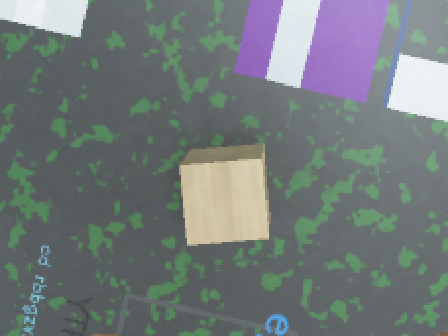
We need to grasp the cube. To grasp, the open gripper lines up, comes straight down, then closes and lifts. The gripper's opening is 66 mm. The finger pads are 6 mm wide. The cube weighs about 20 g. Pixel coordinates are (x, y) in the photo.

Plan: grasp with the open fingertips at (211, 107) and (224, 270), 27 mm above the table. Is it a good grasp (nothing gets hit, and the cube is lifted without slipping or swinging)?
Yes
